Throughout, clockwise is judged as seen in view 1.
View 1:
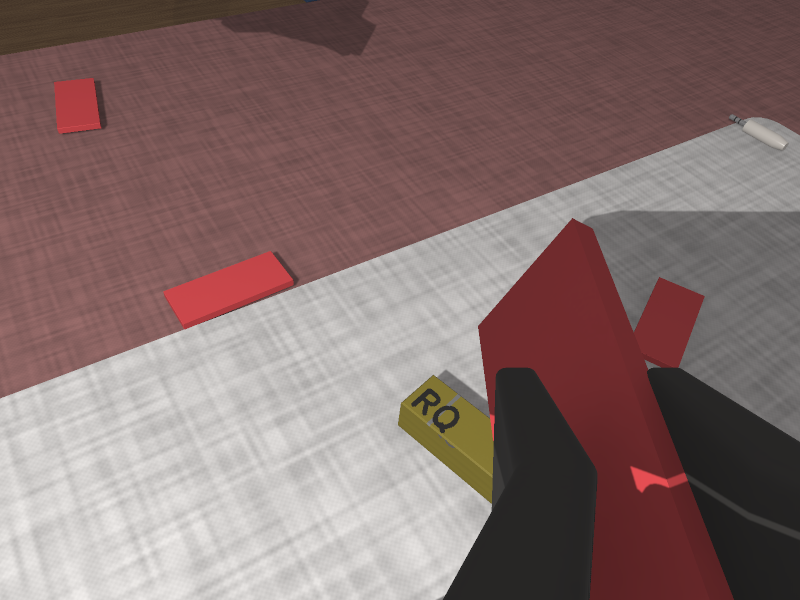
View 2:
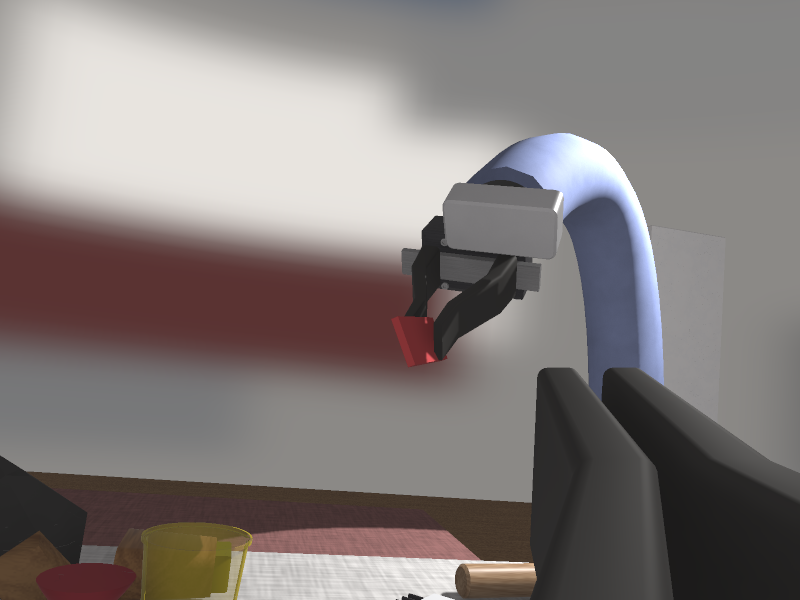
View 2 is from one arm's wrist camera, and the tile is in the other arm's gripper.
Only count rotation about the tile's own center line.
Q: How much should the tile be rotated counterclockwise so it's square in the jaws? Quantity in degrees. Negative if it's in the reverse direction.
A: 29
